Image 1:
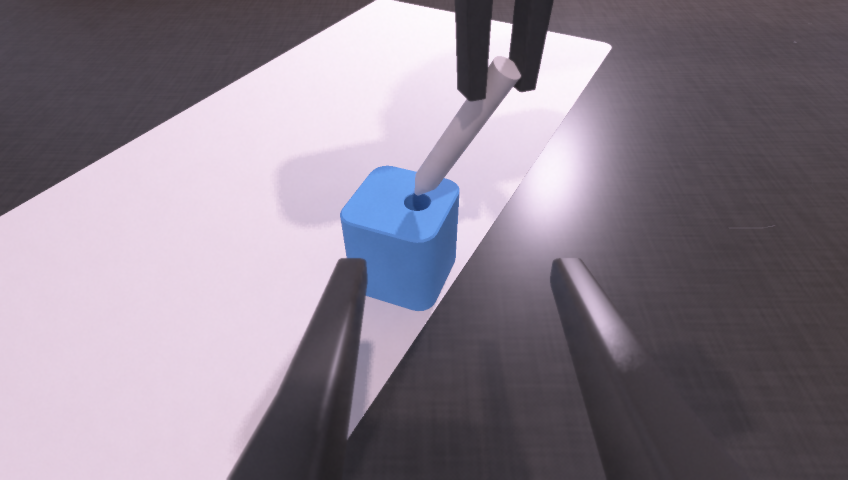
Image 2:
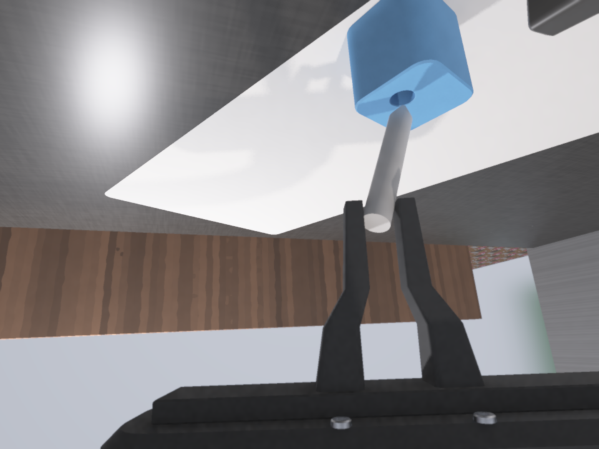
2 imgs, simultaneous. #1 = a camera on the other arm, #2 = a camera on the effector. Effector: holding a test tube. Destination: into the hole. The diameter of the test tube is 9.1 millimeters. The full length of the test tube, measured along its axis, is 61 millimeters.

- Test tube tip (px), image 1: (417, 193)
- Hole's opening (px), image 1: (417, 201)
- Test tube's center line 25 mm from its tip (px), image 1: (448, 150)
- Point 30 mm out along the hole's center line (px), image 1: (416, 132)
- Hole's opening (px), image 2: (402, 98)
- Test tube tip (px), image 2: (403, 107)
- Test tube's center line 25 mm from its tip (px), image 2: (393, 147)
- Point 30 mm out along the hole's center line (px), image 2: (413, 165)
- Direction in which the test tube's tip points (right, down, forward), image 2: [0.30, -0.77, 0.57]
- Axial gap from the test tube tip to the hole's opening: 4.0 mm
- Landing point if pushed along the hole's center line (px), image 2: (402, 99)
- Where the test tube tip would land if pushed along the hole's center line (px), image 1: (417, 201)

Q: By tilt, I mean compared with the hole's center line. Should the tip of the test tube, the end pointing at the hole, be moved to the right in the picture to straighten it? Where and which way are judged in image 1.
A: Yes

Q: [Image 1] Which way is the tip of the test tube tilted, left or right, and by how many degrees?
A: Left, 25 degrees

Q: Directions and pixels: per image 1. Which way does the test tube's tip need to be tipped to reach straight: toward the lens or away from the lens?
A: Toward the lens, by 12°.

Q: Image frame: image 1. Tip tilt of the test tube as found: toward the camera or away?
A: As found, the tip is tilted 12° away from the camera.

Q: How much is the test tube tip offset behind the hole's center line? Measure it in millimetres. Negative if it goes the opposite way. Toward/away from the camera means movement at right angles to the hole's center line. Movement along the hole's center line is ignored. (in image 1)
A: 0.3

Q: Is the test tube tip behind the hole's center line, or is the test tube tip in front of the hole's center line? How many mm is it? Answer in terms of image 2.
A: 0.1 mm behind
